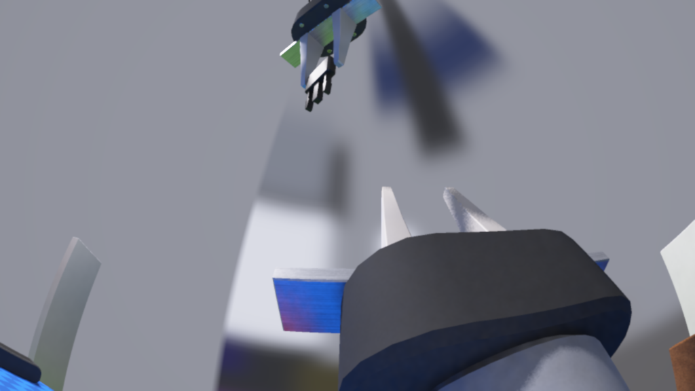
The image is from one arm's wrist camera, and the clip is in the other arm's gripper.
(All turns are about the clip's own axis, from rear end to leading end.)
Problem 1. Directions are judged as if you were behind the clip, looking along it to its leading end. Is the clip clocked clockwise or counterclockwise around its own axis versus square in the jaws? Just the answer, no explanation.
clockwise

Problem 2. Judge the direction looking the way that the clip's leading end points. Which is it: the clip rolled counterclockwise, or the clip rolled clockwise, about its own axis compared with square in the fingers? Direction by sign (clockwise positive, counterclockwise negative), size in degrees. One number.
10.4
